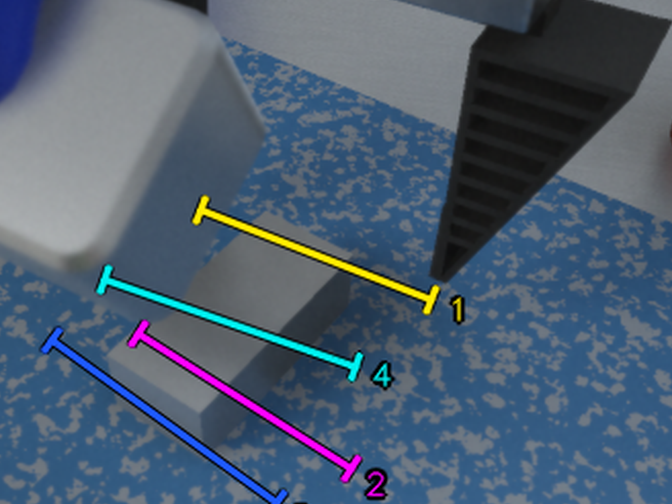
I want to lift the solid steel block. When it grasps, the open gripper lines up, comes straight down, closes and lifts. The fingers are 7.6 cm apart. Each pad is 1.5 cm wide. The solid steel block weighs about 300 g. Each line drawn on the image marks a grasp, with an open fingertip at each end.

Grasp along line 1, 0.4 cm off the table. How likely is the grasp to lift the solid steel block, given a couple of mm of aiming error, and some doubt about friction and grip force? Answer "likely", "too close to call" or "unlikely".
unlikely
